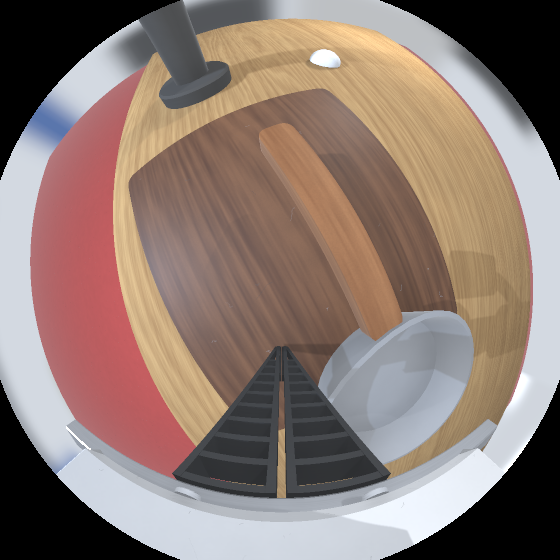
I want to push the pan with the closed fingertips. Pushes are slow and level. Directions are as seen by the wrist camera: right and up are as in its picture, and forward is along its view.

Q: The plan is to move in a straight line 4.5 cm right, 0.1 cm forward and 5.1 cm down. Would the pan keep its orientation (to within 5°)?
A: No
